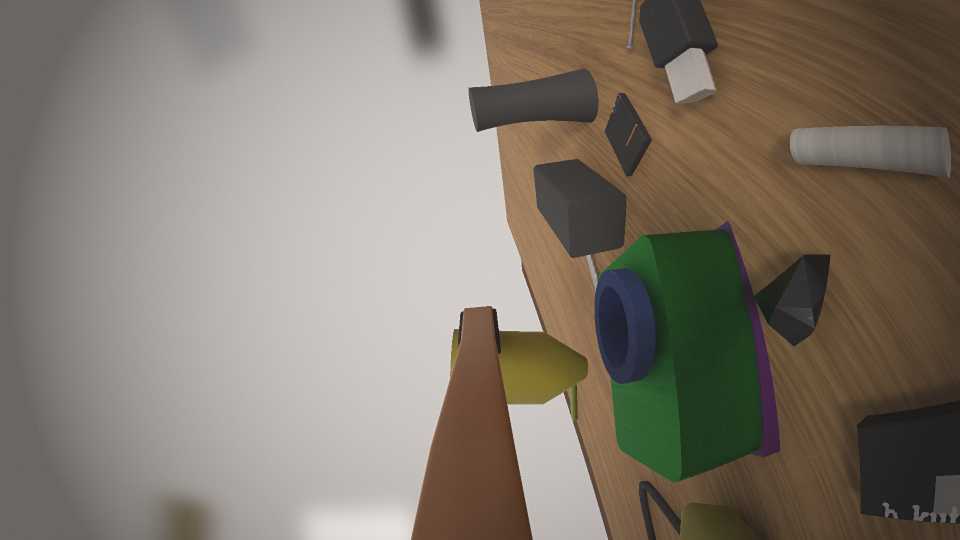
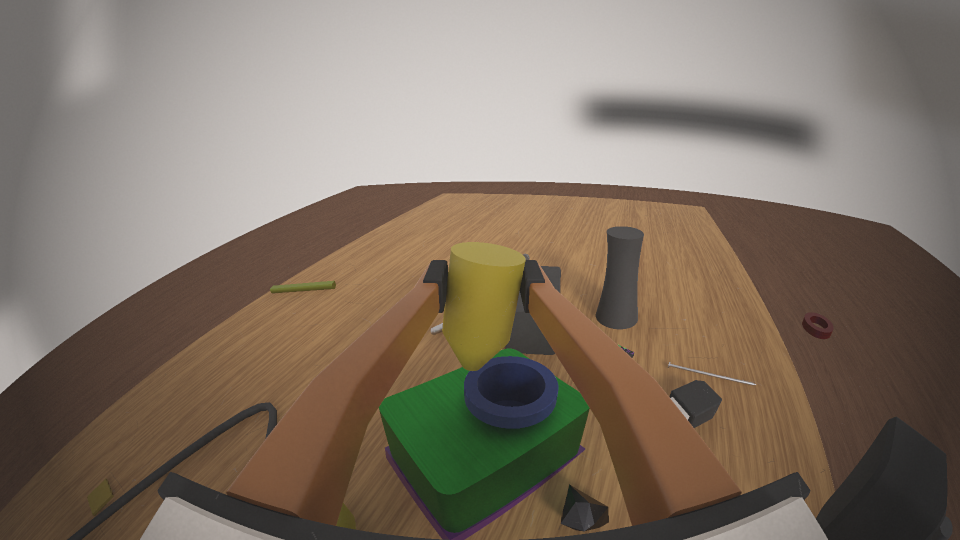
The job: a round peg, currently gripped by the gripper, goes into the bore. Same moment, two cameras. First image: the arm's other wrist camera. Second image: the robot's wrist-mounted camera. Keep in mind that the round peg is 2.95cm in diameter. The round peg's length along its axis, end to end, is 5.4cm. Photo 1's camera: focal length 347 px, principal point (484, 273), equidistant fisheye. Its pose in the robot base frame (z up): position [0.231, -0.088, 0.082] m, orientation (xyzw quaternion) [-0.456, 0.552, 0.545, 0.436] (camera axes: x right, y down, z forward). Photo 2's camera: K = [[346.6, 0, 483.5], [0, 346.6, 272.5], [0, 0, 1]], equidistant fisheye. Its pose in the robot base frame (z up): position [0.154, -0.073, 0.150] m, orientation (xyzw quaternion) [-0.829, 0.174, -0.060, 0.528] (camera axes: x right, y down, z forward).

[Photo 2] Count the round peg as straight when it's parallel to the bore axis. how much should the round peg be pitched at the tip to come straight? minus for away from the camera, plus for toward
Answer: -2°
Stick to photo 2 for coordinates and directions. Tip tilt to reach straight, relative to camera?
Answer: 2° away from the camera.
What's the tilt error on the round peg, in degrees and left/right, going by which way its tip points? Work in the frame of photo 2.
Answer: 8° left
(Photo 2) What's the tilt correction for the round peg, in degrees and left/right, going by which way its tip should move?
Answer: 8° right
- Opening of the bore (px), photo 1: (612, 327)
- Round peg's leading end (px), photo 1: (584, 367)
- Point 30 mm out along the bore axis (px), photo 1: (536, 338)
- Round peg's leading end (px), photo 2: (471, 365)
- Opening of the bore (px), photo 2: (511, 383)
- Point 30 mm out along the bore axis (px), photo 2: (514, 329)
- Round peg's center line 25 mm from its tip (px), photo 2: (478, 317)
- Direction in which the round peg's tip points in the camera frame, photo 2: [-0.14, 0.93, 0.34]
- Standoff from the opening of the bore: 0.010 m
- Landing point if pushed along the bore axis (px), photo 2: (471, 381)
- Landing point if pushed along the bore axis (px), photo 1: (607, 364)
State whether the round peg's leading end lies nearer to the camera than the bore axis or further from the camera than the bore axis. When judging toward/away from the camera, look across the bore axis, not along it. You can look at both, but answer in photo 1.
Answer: Further
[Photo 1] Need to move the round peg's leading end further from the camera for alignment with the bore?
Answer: No
